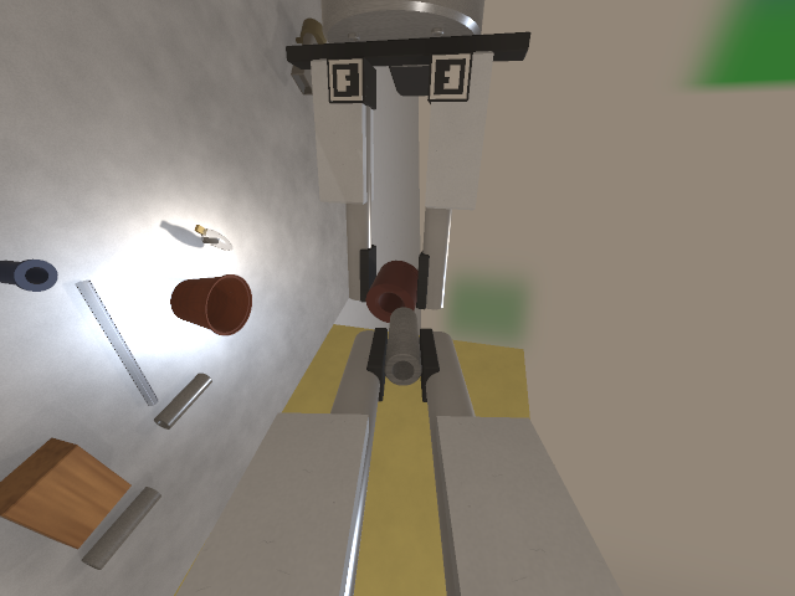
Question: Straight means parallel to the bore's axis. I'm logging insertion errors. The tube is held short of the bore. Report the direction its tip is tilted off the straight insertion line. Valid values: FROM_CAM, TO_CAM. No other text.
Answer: FROM_CAM

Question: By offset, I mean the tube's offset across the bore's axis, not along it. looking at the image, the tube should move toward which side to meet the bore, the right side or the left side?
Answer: the left side

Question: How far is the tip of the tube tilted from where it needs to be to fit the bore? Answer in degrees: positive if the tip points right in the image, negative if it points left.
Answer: -6°

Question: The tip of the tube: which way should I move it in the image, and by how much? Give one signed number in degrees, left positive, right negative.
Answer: -6°

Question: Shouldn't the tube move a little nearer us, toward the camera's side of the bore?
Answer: No

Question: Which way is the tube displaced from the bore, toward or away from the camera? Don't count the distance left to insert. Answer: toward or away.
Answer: toward
